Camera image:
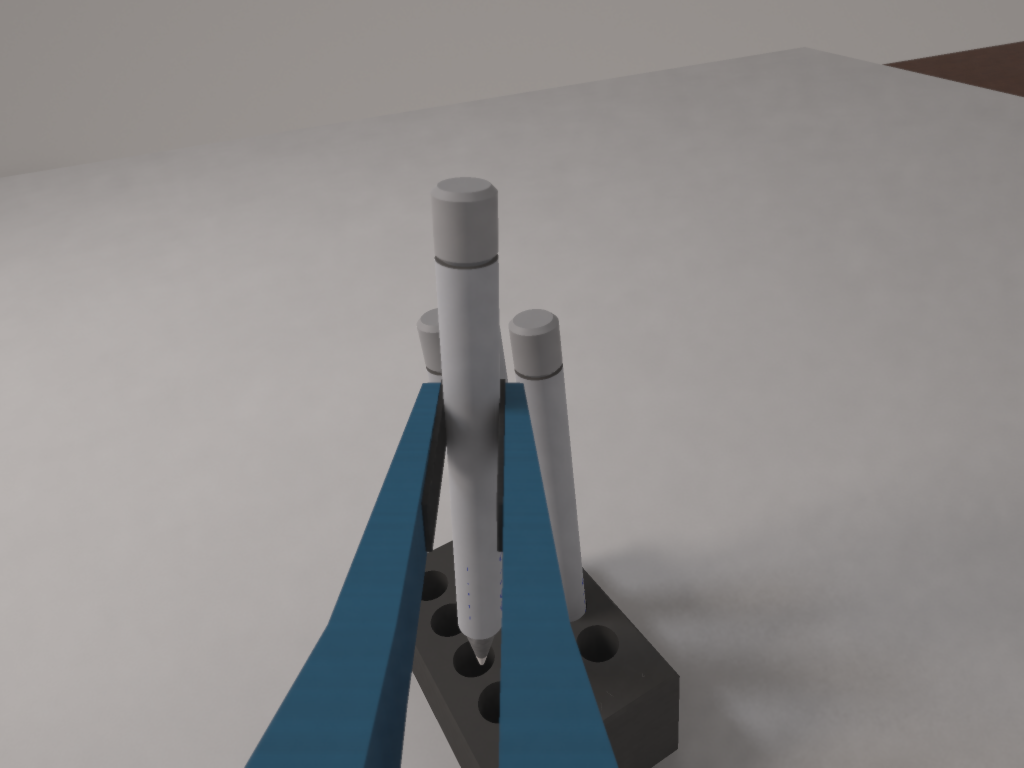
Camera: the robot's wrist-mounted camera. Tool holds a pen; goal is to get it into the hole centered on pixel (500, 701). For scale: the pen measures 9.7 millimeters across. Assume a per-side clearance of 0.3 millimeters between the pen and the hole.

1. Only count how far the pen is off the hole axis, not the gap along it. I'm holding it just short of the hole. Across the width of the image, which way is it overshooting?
To the left.
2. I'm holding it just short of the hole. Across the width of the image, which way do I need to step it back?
To the right.
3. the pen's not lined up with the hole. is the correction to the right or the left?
to the right
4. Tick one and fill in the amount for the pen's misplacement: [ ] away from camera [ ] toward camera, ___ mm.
Away from camera, 5.7 mm
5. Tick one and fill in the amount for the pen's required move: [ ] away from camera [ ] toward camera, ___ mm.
Toward camera, 5.7 mm
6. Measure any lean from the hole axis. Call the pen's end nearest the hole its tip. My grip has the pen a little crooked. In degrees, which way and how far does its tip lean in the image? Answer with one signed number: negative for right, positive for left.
7°
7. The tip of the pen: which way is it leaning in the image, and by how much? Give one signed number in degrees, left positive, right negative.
7°
